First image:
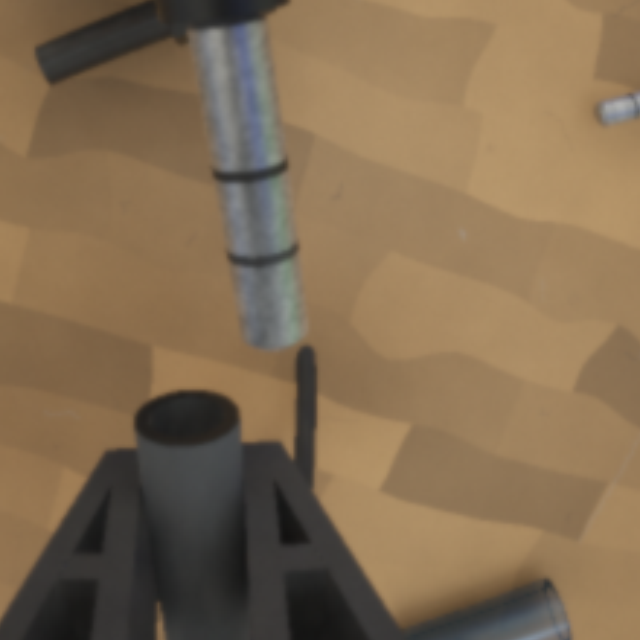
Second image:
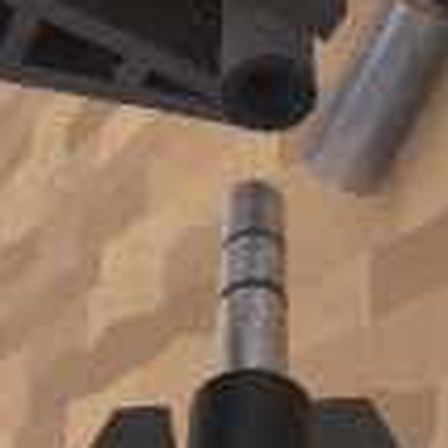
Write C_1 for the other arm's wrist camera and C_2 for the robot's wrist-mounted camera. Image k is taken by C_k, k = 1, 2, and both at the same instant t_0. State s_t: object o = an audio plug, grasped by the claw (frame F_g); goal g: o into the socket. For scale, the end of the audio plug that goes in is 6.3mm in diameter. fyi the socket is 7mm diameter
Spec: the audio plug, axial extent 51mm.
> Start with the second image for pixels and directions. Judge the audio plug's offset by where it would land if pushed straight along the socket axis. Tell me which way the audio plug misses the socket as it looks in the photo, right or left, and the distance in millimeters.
Left, 2 millimeters
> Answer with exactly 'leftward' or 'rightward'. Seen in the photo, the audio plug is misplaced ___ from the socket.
leftward
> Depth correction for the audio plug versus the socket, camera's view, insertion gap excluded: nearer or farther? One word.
nearer
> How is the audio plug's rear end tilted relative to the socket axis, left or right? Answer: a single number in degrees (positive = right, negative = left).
-1
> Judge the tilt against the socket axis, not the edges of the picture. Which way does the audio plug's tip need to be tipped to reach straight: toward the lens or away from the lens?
Toward the lens, by 7°.
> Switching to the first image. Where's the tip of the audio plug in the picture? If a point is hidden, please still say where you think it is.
[275, 339]
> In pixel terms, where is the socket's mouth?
[186, 416]
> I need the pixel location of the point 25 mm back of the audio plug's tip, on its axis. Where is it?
[235, 71]
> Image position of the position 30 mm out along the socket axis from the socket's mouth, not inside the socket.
[157, 88]
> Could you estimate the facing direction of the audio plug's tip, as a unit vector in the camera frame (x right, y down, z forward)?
[0.17, 0.84, 0.51]
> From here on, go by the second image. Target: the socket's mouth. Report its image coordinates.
[268, 94]
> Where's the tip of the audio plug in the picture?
[255, 199]
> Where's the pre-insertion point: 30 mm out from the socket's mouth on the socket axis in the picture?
[274, 317]
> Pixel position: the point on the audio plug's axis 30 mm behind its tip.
[251, 412]
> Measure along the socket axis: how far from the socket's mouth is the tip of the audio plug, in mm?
6 mm
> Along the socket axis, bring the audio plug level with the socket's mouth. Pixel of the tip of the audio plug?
[254, 162]
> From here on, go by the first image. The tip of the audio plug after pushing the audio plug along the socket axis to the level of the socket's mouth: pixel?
[277, 394]
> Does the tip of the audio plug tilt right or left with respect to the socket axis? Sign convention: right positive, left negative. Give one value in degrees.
6
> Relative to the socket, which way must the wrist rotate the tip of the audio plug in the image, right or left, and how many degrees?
Left, 6 degrees
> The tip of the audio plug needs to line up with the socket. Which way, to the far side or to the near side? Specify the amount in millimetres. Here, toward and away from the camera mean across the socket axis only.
Near side, 3 mm
